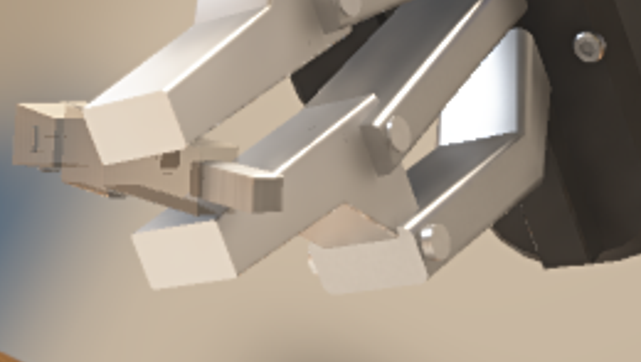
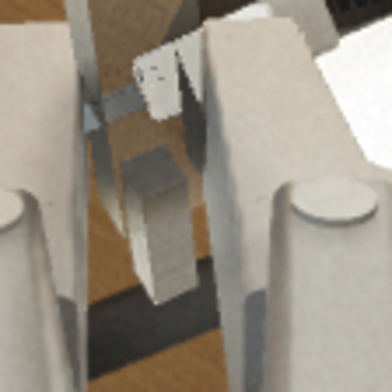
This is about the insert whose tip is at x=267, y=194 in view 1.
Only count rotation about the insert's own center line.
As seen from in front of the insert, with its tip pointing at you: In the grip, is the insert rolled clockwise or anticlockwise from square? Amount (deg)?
24° clockwise

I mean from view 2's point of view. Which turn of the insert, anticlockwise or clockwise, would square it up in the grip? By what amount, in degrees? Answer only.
24° clockwise

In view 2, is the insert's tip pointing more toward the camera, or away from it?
away

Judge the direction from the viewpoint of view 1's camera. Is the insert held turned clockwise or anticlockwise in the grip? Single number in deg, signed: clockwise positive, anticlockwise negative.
24

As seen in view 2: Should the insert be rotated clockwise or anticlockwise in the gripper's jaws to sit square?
clockwise
